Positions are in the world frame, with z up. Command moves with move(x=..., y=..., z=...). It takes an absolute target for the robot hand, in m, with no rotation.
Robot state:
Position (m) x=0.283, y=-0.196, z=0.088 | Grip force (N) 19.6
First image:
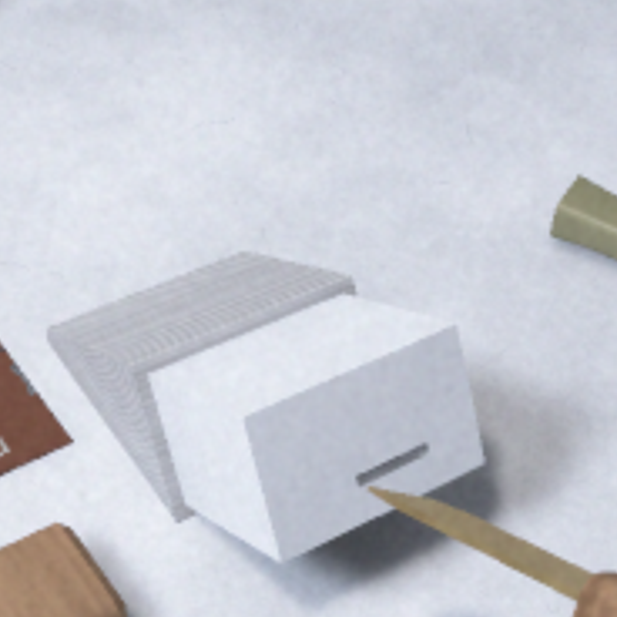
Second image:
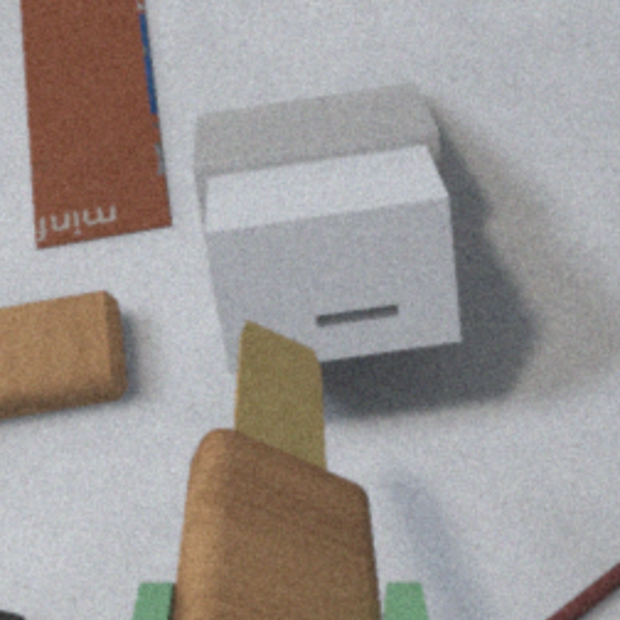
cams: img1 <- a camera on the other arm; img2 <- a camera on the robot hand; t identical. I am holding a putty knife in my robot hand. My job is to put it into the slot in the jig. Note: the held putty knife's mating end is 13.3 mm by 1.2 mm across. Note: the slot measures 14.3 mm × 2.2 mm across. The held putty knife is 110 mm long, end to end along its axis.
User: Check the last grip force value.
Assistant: 19.6 N
